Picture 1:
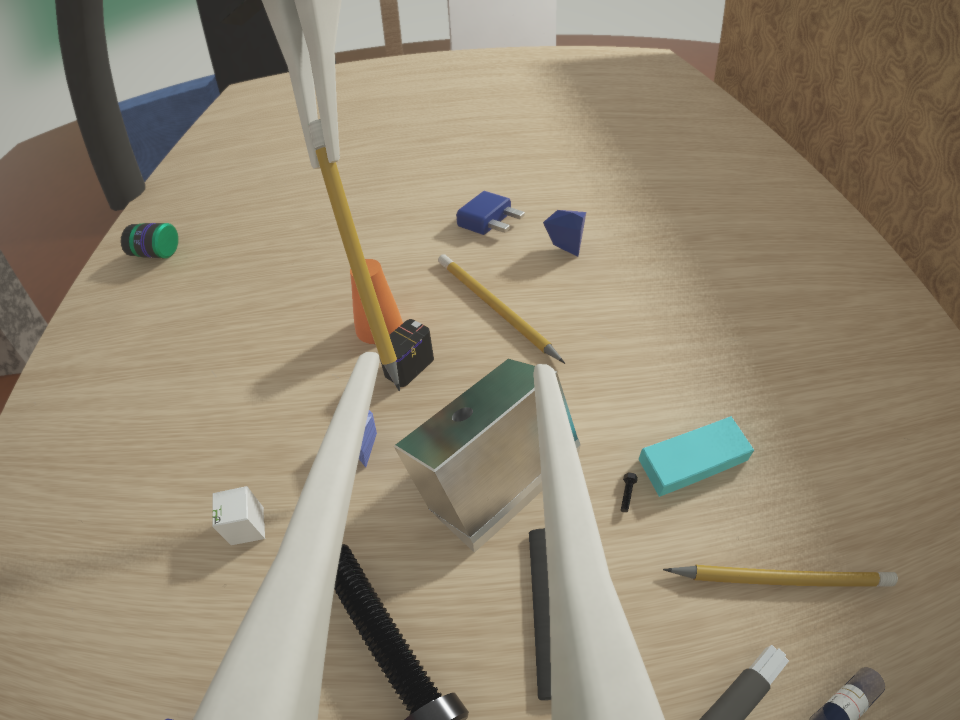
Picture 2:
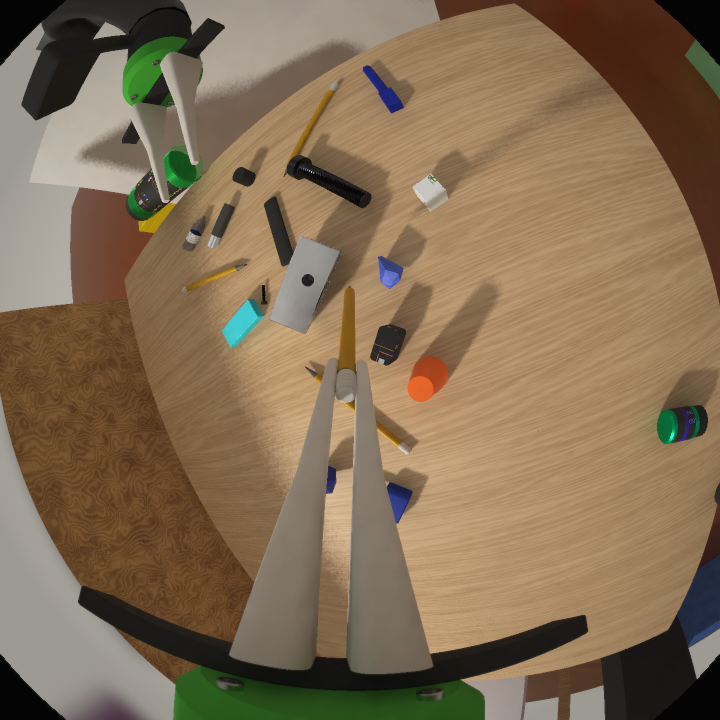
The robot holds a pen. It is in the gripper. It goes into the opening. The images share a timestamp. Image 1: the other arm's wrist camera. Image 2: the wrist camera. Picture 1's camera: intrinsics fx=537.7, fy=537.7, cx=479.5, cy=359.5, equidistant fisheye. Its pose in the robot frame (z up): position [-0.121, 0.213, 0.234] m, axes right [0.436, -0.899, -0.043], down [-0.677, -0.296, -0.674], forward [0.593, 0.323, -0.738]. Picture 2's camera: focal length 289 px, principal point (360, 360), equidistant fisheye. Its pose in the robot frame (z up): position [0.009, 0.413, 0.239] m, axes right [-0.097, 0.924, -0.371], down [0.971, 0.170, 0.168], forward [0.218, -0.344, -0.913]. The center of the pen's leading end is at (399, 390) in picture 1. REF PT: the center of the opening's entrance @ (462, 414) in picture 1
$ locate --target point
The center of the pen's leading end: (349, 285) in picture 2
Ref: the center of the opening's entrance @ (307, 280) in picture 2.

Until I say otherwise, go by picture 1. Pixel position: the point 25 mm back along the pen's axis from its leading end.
(383, 342)

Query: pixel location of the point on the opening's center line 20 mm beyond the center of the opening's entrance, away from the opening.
(445, 377)

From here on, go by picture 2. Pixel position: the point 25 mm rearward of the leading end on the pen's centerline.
(349, 296)

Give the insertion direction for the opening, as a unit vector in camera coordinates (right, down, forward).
[-0.02, -0.36, 0.93]

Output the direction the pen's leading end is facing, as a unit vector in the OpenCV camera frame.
[-0.02, -0.52, 0.85]

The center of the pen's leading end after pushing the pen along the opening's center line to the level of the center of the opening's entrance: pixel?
(350, 284)

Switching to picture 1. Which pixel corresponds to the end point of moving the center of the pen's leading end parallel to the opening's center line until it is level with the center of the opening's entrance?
(408, 409)

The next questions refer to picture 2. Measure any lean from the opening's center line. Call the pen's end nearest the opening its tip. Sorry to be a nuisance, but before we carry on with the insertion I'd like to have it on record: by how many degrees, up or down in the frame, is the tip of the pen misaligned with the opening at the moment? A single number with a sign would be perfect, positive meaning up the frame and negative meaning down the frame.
+10°

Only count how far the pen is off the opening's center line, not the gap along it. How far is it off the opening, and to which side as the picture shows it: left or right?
33.1 mm to the right

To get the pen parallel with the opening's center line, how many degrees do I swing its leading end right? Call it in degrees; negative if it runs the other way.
0

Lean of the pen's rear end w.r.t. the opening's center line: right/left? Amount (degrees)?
0 degrees

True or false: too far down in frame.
True

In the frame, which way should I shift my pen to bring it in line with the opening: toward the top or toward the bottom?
top

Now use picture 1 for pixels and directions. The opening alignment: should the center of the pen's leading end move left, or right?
Right
